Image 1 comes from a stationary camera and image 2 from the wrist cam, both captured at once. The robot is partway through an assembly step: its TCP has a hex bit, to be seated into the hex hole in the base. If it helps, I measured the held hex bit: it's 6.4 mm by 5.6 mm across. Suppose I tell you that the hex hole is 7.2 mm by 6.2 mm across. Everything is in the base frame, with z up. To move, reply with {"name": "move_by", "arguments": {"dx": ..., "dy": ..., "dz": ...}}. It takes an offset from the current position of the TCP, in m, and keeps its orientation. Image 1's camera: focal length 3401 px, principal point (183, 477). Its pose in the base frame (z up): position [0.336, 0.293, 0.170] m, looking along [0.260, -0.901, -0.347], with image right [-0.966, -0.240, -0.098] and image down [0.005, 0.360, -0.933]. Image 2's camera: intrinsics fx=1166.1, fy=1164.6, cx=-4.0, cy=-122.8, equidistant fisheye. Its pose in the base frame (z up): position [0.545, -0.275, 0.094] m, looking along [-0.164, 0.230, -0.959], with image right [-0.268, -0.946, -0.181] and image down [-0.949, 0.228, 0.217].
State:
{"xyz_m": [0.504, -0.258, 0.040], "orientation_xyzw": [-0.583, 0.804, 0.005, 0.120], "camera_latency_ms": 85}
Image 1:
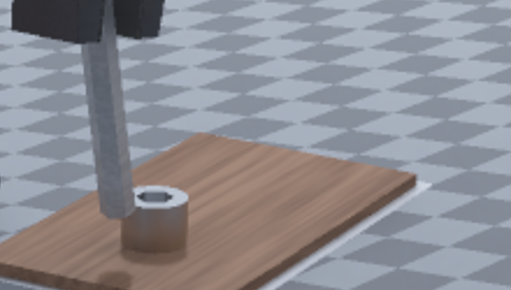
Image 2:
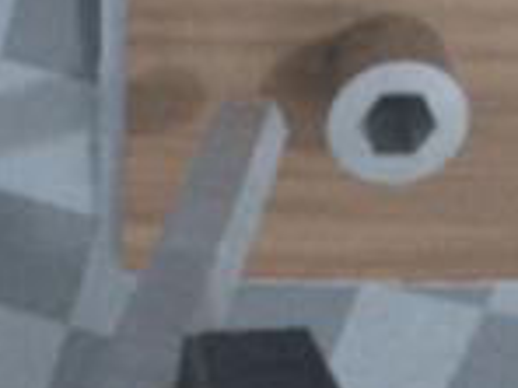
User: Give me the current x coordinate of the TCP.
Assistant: 0.504
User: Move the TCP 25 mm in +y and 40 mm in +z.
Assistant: {"name": "move_by", "arguments": {"dx": 0.000, "dy": 0.025, "dz": 0.040}}
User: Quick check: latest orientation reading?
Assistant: [-0.583, 0.804, 0.005, 0.120]
